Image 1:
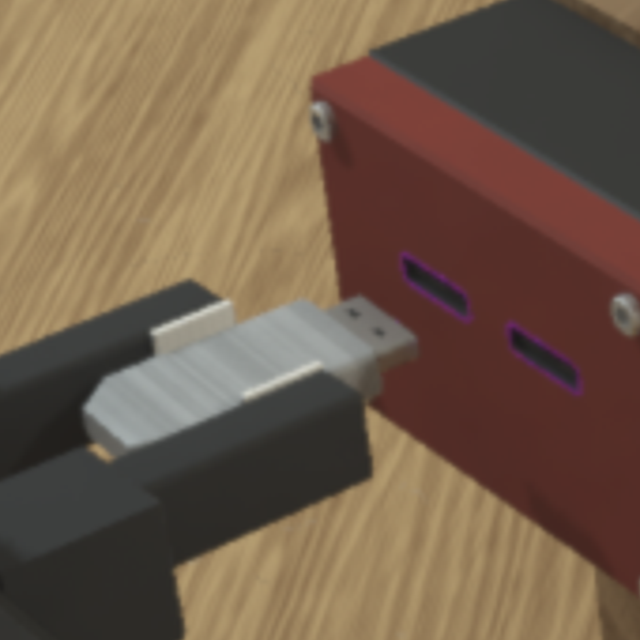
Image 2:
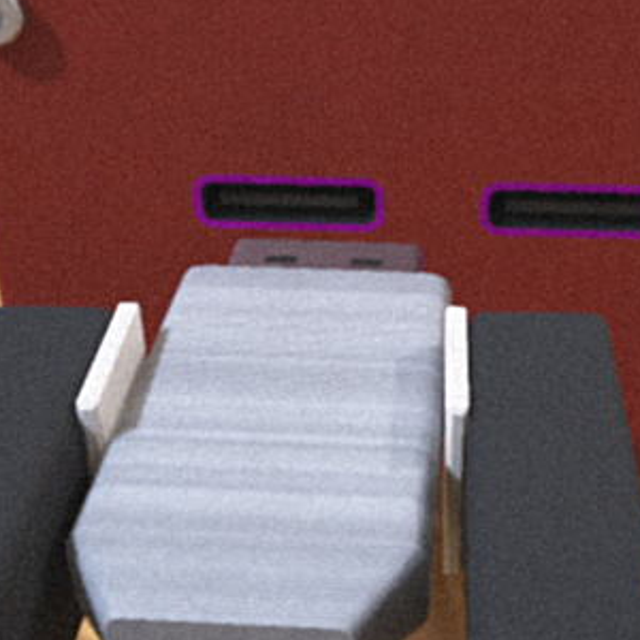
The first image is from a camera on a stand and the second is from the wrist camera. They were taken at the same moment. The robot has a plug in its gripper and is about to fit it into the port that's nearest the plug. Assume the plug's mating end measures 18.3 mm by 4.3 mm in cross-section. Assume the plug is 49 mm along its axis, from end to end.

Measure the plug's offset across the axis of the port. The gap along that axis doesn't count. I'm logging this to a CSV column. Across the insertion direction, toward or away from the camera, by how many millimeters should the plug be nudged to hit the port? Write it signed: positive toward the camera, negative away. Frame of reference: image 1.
-4.5
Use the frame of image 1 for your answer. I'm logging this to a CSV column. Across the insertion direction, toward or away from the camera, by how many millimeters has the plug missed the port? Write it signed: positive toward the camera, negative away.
4.5
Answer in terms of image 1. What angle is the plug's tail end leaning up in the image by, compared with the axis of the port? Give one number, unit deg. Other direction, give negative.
1
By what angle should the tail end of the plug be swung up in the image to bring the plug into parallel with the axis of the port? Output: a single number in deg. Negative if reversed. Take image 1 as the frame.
-1
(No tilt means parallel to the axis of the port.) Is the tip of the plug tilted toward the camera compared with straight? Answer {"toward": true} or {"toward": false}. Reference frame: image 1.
{"toward": true}
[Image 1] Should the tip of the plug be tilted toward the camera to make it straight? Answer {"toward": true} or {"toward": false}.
{"toward": false}
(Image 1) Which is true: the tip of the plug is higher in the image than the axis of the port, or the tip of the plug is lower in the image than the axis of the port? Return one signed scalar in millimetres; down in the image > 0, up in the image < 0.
2.8
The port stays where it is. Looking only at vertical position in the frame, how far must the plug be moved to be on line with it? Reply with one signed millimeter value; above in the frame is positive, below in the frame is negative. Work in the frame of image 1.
+2.8 mm
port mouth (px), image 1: (435,287)
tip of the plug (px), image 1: (390,325)
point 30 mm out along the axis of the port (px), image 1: (275,355)
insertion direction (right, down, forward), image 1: [0.72, -0.36, 0.59]
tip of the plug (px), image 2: (330,259)
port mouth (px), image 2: (289,203)
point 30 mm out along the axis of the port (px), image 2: (250,363)
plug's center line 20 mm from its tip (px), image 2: (299,380)
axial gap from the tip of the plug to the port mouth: 12.2 mm
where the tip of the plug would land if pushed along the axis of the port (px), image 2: (339,202)
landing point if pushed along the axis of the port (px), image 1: (454,298)
